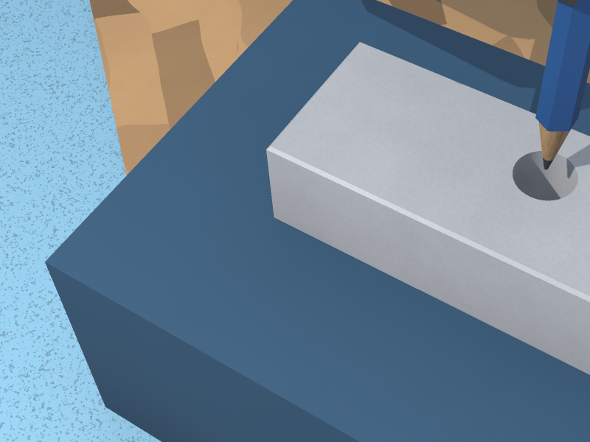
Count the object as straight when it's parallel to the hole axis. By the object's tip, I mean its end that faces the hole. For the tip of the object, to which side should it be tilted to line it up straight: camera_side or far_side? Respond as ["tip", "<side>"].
["tip", "far_side"]
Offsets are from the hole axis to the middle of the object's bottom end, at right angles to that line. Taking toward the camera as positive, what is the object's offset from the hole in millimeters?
-0.8 mm
